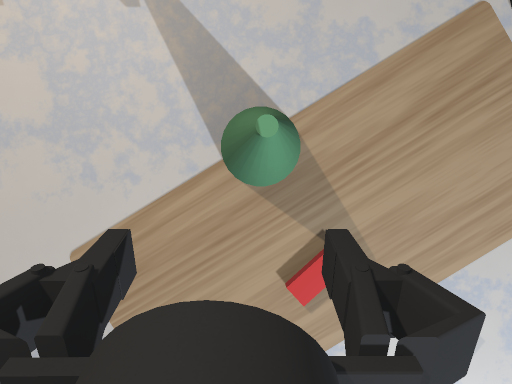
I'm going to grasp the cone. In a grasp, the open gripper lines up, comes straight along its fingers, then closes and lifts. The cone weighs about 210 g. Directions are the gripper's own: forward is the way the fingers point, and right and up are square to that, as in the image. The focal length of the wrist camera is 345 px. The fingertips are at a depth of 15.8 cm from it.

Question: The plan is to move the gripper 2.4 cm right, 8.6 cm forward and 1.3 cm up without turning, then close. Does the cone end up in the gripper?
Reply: No.
